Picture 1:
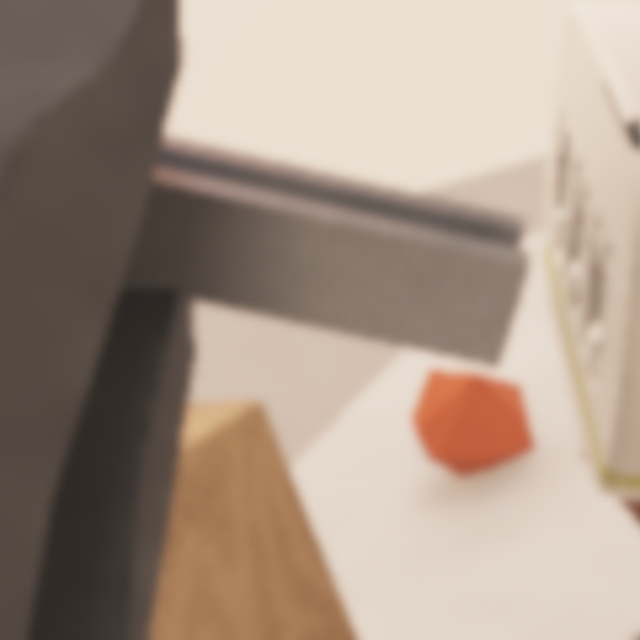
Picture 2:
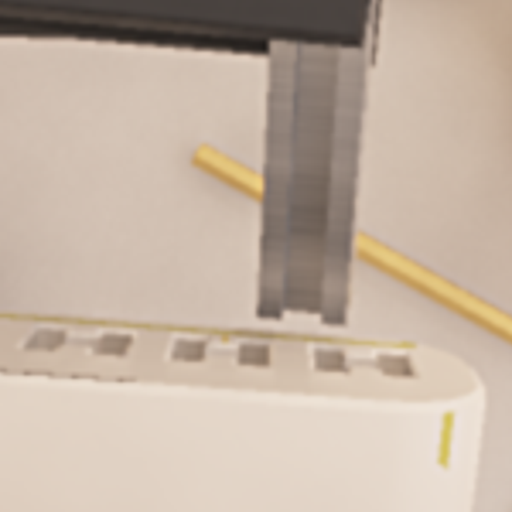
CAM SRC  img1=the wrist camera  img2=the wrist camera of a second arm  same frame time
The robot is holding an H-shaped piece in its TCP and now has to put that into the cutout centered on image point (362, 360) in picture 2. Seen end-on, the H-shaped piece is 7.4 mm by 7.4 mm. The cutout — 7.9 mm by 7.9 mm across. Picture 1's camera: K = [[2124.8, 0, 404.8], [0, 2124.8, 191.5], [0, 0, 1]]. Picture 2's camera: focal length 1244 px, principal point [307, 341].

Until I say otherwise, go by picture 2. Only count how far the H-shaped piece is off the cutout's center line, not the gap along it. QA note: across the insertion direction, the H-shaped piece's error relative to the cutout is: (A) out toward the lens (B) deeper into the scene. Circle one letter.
B

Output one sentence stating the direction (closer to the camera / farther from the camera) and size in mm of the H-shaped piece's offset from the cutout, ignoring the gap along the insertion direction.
The H-shaped piece is 5.7 mm farther from the camera.

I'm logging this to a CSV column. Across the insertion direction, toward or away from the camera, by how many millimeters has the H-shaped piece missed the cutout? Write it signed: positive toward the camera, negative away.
-5.7

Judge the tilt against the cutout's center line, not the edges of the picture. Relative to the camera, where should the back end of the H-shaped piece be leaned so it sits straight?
Away from the camera

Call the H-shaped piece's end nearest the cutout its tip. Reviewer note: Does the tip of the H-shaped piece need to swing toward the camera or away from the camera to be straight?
The tip needs to swing 10° toward the camera.

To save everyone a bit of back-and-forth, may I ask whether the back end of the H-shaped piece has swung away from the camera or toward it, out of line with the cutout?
Toward

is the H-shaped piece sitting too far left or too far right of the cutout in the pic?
too far left

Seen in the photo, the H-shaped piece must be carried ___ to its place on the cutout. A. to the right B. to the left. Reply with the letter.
A

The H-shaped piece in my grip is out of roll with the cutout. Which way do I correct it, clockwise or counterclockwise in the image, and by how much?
Counterclockwise, by 7°.

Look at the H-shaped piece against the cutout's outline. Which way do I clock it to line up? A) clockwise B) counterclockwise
B

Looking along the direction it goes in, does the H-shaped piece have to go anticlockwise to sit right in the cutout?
Yes
